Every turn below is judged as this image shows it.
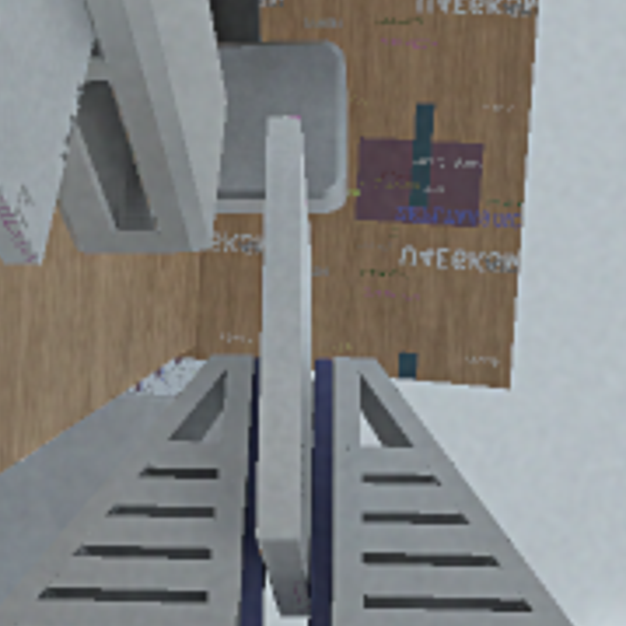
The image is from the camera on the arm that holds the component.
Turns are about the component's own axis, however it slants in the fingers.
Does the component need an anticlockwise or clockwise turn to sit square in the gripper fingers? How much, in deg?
4° clockwise
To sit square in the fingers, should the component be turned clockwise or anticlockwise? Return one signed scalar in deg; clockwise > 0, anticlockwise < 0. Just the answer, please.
4
